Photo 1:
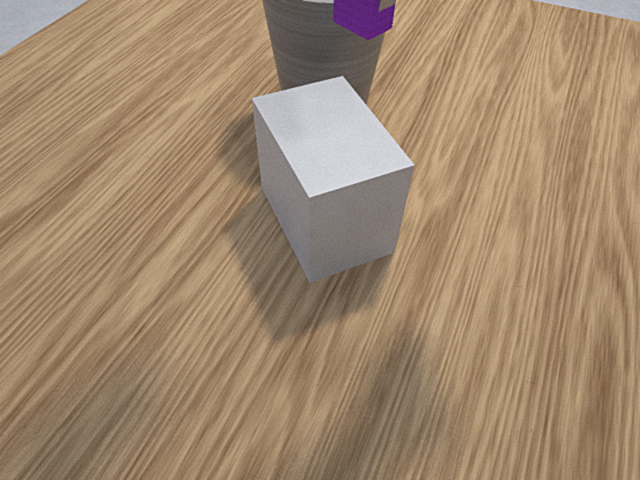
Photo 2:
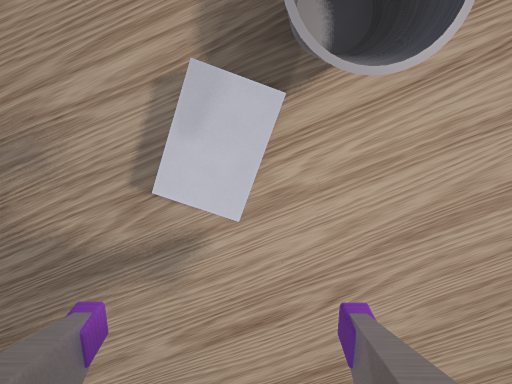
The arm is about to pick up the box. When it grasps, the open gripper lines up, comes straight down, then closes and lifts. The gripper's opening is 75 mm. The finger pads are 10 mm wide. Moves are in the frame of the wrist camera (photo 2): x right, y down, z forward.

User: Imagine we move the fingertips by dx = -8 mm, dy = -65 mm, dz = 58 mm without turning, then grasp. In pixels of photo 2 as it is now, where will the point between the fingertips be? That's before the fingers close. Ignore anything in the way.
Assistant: (217, 142)

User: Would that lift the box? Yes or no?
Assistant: No

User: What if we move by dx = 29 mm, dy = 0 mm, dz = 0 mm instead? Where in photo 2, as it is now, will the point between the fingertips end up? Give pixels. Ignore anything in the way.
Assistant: (312, 318)

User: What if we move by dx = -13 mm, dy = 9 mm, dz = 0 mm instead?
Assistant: (182, 344)

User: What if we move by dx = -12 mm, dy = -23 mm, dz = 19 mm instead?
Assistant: (196, 238)

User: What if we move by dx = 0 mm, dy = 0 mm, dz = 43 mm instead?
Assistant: (231, 284)

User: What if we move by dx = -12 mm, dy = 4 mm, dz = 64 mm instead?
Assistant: (210, 280)

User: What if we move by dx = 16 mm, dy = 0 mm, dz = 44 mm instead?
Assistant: (267, 284)

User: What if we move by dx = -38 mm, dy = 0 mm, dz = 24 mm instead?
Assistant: (130, 297)
